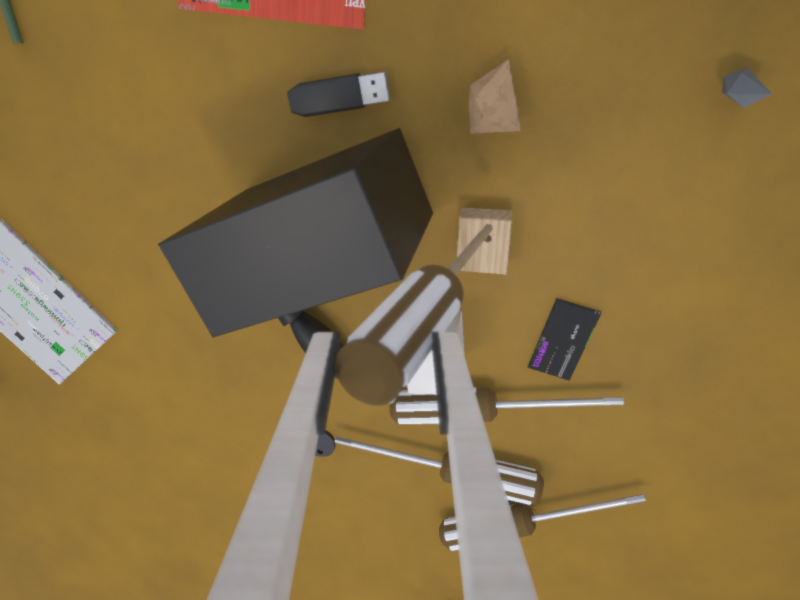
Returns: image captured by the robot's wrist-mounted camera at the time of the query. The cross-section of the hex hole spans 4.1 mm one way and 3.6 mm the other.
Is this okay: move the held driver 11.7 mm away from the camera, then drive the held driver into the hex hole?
No. Tilt the held driver's back end 11° right, pivoting on its leading end. Turn it 21° clockwise, as seen from its back end. Then make that move, and push it straight in.
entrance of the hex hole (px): [487, 238]
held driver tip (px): [488, 227]
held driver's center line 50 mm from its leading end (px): [452, 271]
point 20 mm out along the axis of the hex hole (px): [484, 254]
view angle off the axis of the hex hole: 20°
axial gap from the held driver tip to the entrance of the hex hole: 19.0 mm
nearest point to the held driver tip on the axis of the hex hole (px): [485, 253]
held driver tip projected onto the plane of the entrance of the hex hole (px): [491, 214]
